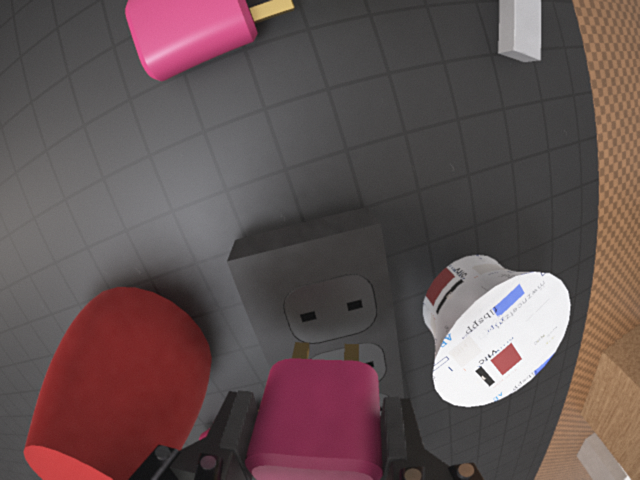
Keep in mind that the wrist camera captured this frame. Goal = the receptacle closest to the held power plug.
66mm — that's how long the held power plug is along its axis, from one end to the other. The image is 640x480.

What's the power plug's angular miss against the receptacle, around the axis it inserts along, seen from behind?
11 degrees clockwise
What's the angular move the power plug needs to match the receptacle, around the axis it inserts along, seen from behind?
11 degrees counterclockwise
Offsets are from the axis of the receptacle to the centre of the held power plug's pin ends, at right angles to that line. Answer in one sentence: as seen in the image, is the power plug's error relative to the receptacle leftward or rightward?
Its error is leftward.
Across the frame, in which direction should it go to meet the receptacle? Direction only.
right
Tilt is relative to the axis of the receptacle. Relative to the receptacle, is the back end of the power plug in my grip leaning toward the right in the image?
No
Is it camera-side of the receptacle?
No.
